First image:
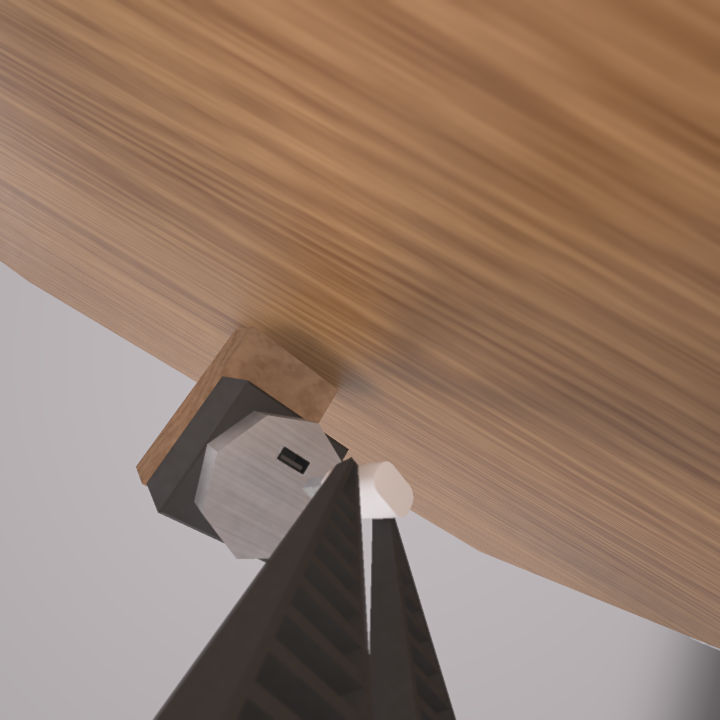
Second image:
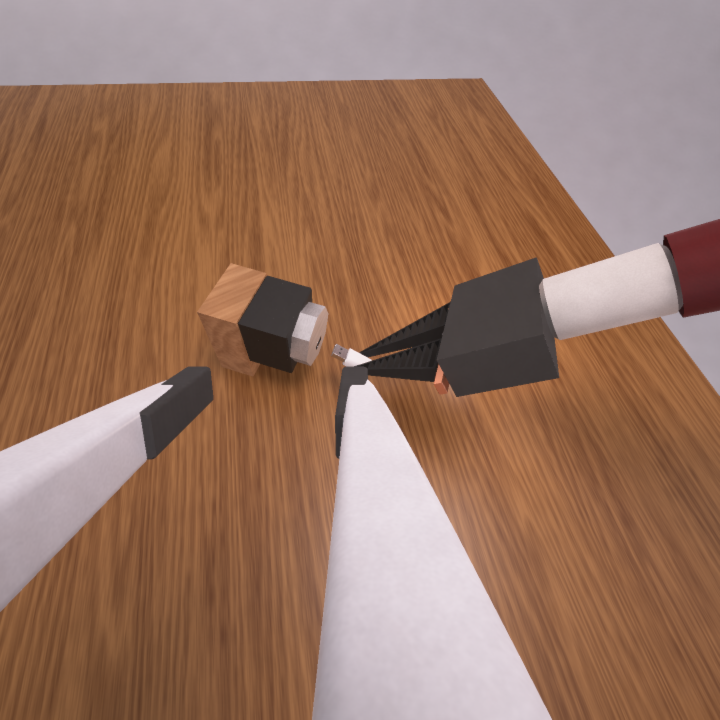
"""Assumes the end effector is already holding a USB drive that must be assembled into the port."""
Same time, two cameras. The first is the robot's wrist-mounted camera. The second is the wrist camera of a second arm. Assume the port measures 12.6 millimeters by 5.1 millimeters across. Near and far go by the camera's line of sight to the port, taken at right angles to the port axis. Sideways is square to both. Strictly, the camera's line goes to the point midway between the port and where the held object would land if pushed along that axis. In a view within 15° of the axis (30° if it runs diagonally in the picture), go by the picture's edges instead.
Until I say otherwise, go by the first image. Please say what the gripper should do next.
Tilt the USB drive's rear end 20 deg down in the image, pivoting on its tip. Turn it 16 deg counterclockwise, as seen from its rear end. Shift the USB drive 6 mm up in the image and 6 mm toward the camera. Then push it straight in.
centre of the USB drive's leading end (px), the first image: (316, 495)
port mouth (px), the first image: (293, 460)
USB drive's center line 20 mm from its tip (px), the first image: (357, 492)
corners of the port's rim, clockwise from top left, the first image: (284, 445), (310, 462), (303, 475), (276, 458)
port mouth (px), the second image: (318, 342)
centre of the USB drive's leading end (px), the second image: (333, 349)
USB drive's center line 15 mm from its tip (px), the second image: (349, 357)
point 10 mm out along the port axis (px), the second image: (329, 346)
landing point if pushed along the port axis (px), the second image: (316, 344)
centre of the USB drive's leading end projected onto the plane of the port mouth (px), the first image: (297, 483)
